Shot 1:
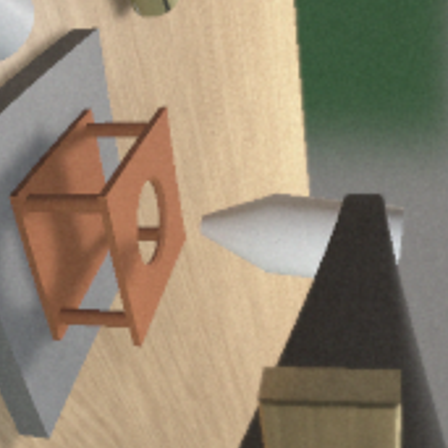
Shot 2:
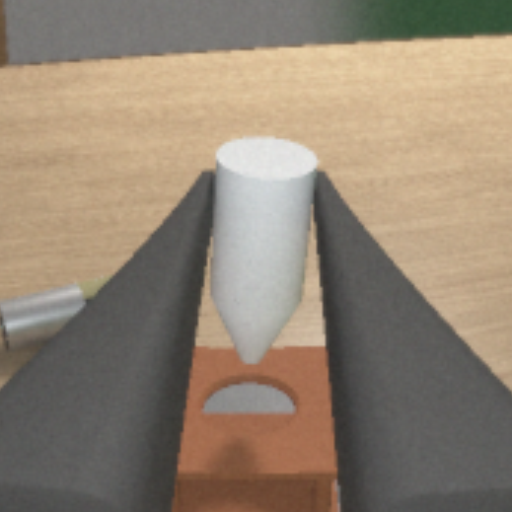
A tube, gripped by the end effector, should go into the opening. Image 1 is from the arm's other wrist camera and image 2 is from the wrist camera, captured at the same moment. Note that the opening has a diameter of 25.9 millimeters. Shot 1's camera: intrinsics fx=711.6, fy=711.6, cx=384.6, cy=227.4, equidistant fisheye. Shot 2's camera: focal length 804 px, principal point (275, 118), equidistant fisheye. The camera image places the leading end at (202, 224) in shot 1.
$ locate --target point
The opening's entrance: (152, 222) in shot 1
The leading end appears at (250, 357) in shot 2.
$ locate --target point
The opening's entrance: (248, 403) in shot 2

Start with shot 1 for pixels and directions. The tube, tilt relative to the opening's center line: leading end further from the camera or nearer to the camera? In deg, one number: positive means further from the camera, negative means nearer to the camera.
0
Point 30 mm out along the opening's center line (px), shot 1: (247, 224)
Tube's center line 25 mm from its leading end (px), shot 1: (283, 234)
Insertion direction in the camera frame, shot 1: [-1.00, -0.02, 0.00]
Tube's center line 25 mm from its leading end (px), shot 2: (256, 280)
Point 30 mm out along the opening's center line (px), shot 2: (246, 314)
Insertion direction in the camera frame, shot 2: [0.00, 0.95, 0.31]
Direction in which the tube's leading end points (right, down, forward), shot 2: [-0.08, 0.93, 0.36]
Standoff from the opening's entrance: 0.0159 m
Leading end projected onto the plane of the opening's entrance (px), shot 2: (251, 402)
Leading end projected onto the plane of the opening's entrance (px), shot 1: (153, 223)
